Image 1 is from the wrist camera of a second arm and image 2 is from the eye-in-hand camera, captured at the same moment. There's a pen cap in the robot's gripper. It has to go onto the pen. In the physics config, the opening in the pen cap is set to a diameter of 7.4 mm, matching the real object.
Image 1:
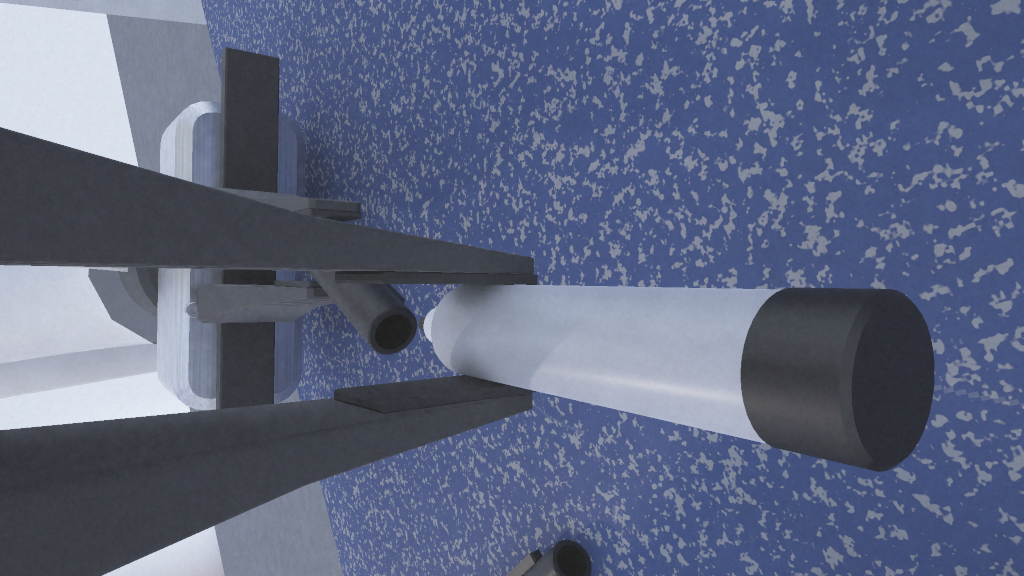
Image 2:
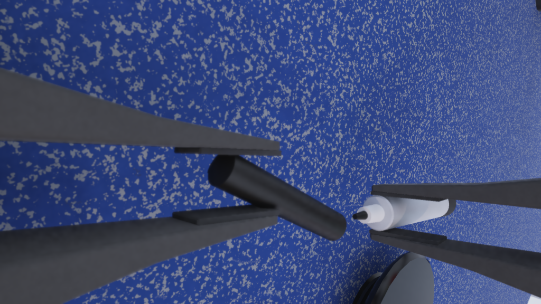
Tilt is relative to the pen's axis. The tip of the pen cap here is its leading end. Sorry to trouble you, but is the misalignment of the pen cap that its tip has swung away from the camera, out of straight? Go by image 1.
Yes
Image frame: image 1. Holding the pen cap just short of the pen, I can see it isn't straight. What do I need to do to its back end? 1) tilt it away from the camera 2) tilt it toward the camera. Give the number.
1
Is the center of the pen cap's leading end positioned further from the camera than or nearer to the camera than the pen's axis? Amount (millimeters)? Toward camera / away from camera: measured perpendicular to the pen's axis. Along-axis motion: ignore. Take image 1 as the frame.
0.5 mm further
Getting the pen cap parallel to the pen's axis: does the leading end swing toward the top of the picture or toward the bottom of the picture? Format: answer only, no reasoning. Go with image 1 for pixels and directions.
Up
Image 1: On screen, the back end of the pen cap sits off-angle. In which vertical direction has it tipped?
Up
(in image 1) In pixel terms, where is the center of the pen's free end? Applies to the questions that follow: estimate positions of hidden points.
(423, 323)
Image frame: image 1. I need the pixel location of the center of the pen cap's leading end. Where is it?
(393, 331)
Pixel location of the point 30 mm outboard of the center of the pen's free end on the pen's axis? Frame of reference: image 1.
(355, 315)
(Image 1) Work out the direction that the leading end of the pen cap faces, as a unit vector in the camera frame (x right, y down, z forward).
[0.54, 0.40, -0.74]
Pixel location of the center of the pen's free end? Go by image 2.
(354, 216)
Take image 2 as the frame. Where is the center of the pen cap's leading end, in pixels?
(334, 226)
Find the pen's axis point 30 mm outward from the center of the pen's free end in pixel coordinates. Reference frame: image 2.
(300, 226)
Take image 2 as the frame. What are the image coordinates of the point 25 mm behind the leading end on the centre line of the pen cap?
(289, 203)
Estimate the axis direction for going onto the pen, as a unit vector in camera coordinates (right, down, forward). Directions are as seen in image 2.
[0.73, 0.03, 0.68]
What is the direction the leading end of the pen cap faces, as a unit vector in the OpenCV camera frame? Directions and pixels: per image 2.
[0.65, 0.41, 0.64]
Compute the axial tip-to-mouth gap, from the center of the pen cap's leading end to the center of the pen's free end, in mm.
12.1
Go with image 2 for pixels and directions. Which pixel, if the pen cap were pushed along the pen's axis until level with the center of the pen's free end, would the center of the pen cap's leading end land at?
(354, 222)
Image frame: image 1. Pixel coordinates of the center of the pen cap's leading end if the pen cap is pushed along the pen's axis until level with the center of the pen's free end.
(423, 336)
